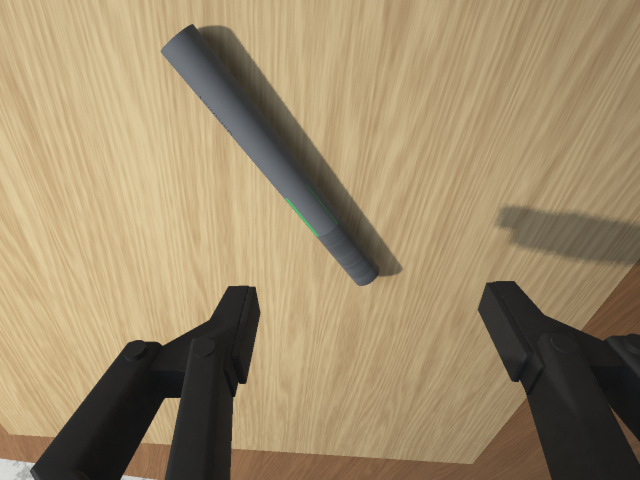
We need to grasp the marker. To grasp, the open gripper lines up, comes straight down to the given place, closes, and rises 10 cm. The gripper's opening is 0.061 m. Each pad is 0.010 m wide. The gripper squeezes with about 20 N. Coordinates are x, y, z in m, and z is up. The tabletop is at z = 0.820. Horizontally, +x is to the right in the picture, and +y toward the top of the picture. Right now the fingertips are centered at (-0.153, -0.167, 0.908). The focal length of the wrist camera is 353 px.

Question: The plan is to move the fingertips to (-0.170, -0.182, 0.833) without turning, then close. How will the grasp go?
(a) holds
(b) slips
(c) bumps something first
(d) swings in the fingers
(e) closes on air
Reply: b
